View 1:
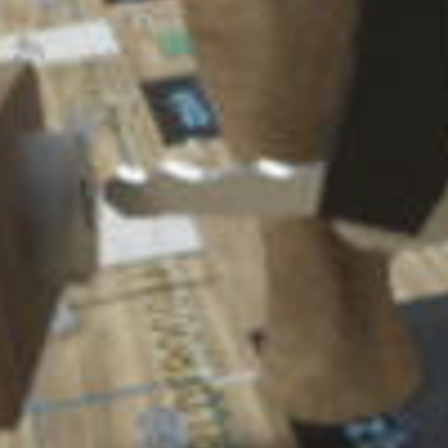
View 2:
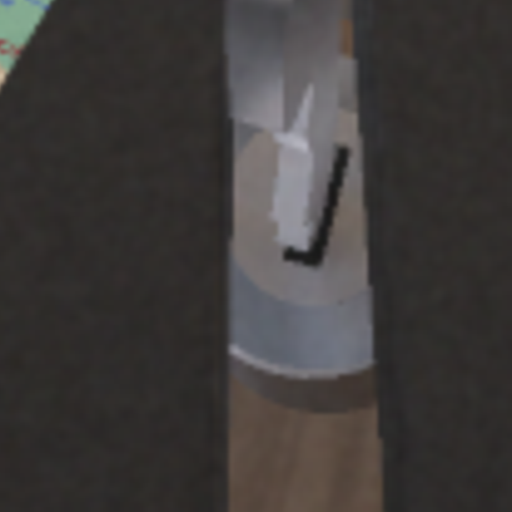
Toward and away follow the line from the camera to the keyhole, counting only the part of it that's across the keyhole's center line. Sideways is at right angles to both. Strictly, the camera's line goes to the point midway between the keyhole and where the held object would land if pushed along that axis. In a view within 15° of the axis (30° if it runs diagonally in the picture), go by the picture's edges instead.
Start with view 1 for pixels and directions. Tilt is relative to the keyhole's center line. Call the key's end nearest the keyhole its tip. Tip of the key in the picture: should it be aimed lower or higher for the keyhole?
lower
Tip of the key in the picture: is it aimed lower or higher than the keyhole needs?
higher
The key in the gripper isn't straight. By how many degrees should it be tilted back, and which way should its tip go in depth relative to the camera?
8°, tip toward the camera
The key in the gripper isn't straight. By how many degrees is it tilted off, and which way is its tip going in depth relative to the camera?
8°, tip away from the camera
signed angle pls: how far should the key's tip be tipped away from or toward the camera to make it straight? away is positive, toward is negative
-8°
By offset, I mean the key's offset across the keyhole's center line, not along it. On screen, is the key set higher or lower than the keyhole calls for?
higher
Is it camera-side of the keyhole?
Yes.
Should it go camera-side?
No.
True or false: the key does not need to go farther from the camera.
False
